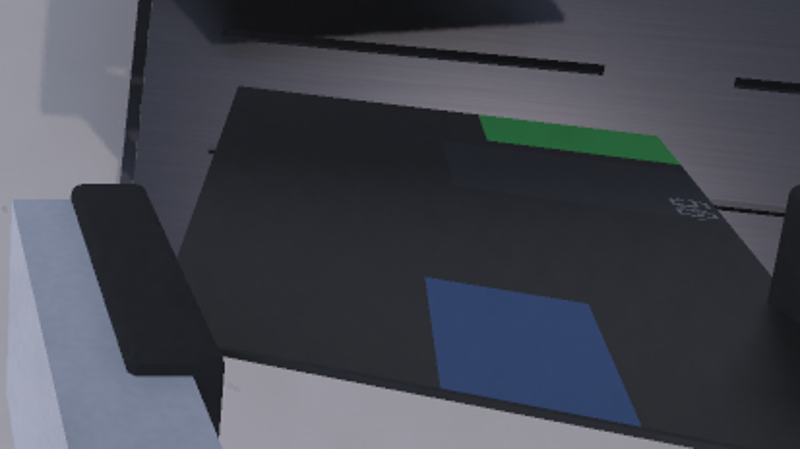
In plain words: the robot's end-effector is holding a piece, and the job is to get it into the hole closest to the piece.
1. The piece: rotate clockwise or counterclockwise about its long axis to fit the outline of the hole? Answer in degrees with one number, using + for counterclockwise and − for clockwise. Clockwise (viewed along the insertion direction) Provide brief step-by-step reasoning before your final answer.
Across its leading end, its midline runs from (247,89) to (644,137)
Matched to the hole, that would run from (248,82) to (643,145)
So it's rolled about 3° counterclockwise
Answer: -3

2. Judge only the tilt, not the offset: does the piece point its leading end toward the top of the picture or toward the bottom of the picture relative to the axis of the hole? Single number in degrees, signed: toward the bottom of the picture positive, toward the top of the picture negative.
6

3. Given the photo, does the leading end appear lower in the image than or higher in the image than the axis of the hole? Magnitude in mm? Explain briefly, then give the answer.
Leading end at (435,112), hole at (408,51)
Gap along the axis ≈ 12.9 mm
Pushed straight in, it lands at (413,79)
Its miss has a component of 27.9 px toward the bottom of the picture
Scale that way ≈ 6.27 px/mm
Offset = 27.9 / 6.27 = 4.4 mm
Answer: lower, 4.4 mm
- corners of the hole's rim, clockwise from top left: (227,28), (600,64), (597,74), (226,39)
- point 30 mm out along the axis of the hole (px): (465,130)
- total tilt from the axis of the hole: 13°
